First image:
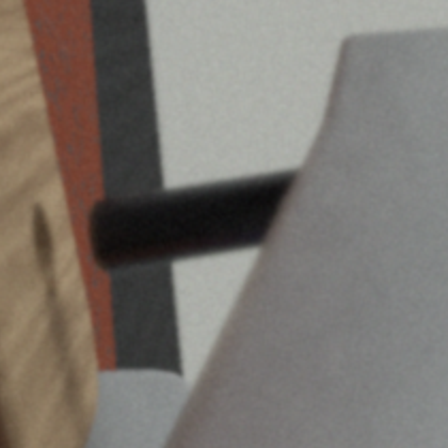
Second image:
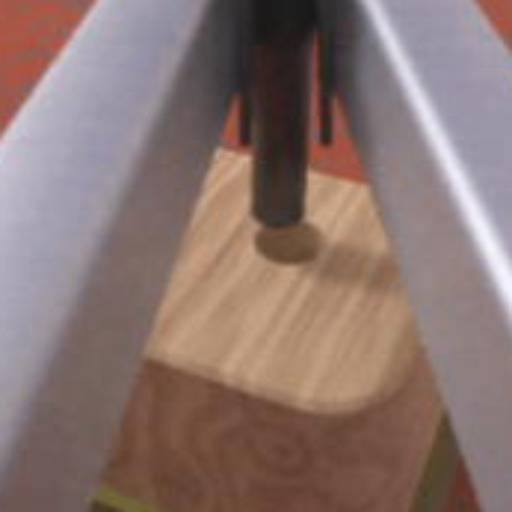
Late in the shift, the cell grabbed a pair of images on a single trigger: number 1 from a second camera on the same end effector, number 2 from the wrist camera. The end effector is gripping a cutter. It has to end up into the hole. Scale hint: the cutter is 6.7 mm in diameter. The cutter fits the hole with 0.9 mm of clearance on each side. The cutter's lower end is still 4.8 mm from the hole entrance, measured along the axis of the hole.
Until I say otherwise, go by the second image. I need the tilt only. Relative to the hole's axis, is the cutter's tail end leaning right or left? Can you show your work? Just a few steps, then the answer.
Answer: Leading end at (277, 214)
20 mm back along its center line: (283, 63)
If it were straight, that would be at (277, 62)
The difference has a component of 5.7 px right
At about 8.88 px/mm, that's 5.7 / 8.88 = 0.6 mm
Its tail end leans asin(0.6 / 20) = 2° that way, so its leading end points left
=> right

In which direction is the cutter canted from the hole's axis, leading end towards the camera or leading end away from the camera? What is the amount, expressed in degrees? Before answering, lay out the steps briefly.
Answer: Leading end at (277, 214)
20 mm back along its center line: (283, 63)
If it were straight, that would be at (277, 62)
The difference has a component of 1.3 px towards the camera
At about 4.33 px/mm, that's 1.3 / 4.33 = 0.3 mm
Its tail end leans asin(0.3 / 20) = 1° that way, so its leading end points away from the camera
=> 1° away

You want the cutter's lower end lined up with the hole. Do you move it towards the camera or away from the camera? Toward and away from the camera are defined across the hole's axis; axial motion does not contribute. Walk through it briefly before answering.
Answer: The second image: leading end at (277, 214), hole at (290, 239)
The first image: leading end at (94, 238), hole at (46, 250)
Let g be the gap along the axis, d the offset away from the second image's camera, and s the offset to the right in the second image
s ≈ -1.5 mm
In the second image it looks 2.8 mm out along the axis: 0.8 g + 0.61 d = 2.8
In the first image it looks 4.2 mm out along the axis: 0.98 g + 0.16 d + 0.11 s = 4.2
Solving: g = 4.7 mm, d = -1.6 mm
=> away
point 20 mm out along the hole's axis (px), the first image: (264, 206)
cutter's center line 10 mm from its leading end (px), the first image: (206, 219)
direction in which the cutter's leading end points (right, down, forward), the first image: [-0.98, 0.15, -0.15]
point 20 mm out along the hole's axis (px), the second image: (290, 92)
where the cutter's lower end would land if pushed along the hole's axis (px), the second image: (277, 248)
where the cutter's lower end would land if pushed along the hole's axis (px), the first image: (40, 249)

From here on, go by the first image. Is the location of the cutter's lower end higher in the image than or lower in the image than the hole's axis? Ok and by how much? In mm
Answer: 0.3 mm higher
